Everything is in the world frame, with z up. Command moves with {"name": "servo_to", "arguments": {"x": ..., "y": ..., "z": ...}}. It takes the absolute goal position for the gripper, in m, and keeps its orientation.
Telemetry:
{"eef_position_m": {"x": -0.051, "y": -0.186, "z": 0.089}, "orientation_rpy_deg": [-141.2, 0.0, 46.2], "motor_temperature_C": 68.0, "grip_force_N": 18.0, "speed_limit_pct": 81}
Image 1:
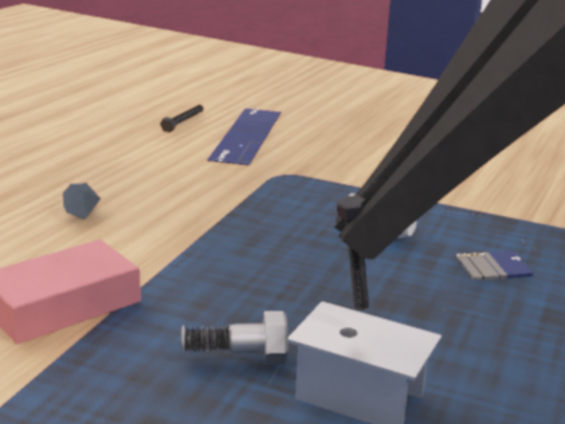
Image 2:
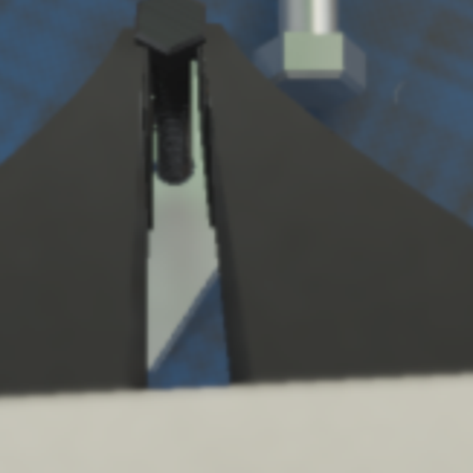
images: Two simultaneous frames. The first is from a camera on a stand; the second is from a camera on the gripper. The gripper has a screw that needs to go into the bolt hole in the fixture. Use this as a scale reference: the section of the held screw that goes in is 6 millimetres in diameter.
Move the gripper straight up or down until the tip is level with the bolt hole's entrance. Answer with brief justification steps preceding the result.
Now at {"x": -0.051, "y": -0.186, "z": 0.089}
Move by {"x": 0.000, "y": 0.000, "z": -0.011}
x: -0.051 + 0.000 = -0.051
y: -0.186 + 0.000 = -0.186
z: 0.089 - 0.011 = 0.078
=> {"name": "servo_to", "arguments": {"x": -0.051, "y": -0.186, "z": 0.078}}
